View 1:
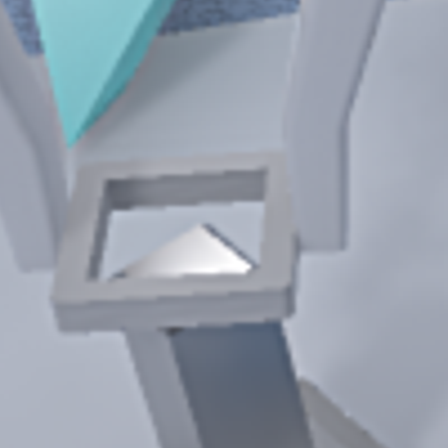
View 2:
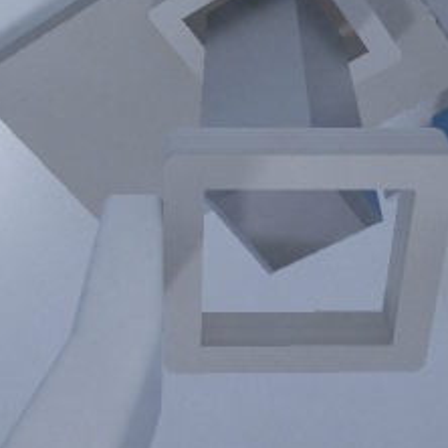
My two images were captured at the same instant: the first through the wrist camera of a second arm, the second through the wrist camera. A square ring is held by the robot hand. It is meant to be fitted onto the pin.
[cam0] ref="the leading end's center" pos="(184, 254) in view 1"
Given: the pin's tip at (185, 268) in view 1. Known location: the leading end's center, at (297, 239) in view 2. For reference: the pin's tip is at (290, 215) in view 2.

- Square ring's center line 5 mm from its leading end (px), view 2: (302, 265)
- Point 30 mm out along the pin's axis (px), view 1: (142, 114)
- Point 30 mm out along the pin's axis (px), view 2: (305, 409)
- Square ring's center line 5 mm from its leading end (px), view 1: (180, 228)
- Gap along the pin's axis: 3.6 mm
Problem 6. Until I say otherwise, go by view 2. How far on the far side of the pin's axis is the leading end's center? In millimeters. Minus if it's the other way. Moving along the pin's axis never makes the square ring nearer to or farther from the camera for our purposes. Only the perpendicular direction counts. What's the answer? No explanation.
1.1
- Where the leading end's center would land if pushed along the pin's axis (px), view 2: (295, 221)
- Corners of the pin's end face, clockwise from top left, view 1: (120, 270), (200, 224), (251, 267), (169, 315)
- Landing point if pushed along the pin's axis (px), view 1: (189, 272)
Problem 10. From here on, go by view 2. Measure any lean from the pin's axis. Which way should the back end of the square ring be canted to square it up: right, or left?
It should be canted left.
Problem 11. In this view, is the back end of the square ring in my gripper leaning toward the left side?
No
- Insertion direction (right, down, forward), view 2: [0.05, -0.46, 0.88]
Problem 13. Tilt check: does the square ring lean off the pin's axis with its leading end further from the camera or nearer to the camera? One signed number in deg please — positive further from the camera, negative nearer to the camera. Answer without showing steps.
2
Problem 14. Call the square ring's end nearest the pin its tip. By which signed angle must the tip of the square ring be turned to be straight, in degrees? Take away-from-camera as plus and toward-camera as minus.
-2°
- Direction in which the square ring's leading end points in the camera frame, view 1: [0.02, 0.79, 0.61]
